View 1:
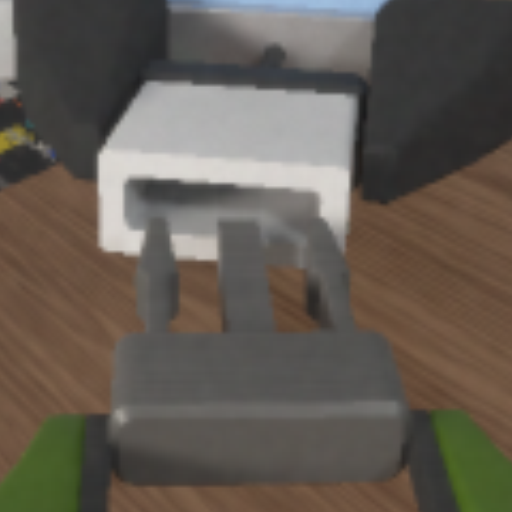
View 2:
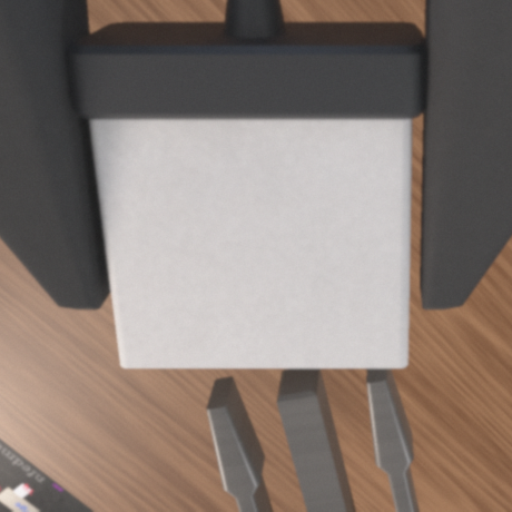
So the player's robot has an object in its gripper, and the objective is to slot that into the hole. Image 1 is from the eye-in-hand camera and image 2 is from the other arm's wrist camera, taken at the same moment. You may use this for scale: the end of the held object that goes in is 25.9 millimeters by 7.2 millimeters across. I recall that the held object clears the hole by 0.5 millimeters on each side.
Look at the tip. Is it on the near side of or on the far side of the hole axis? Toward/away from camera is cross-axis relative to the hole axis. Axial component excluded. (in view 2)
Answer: far side
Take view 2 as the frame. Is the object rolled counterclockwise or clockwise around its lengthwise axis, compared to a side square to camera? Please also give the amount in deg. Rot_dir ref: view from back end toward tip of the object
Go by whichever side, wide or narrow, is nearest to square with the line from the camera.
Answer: 12 degrees counterclockwise
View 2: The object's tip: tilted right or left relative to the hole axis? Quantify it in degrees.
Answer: 11 degrees left
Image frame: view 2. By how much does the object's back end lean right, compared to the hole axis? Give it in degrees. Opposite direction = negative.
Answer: 11
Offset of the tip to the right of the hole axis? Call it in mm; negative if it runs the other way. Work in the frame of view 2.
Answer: 3.2
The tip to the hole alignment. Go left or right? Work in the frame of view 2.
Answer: left
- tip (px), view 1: (237, 243)
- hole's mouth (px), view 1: (221, 211)
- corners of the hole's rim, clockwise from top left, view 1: (124, 175), (321, 191), (318, 246), (124, 229)
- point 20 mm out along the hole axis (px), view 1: (197, 278)
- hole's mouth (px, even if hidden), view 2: (270, 337)
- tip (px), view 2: (297, 379)
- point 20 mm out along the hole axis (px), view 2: (277, 469)
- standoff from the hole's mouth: 6.9 mm
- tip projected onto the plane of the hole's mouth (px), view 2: (295, 332)
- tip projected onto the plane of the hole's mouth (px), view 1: (243, 221)
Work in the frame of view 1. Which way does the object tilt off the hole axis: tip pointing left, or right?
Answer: left
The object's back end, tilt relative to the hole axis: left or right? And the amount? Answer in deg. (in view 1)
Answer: 11 degrees right
